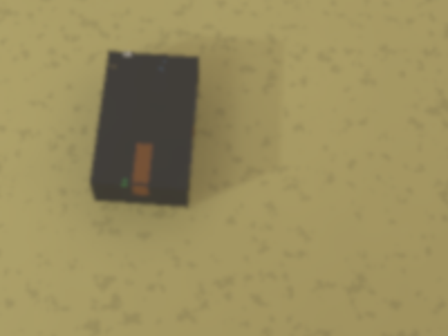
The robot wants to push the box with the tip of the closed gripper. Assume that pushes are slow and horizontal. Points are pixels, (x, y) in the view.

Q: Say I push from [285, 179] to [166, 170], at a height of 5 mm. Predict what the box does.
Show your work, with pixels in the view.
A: In the view, it goes mostly left.
The center of mass is at [147, 127]. Projected to the push's height, it's at [148, 133].
The push's line passes below the center of mass.
Pushing left, below the center of mass, turns it clockwise.
Answer: It slides, and turns clockwise by about 25° (seen from above).
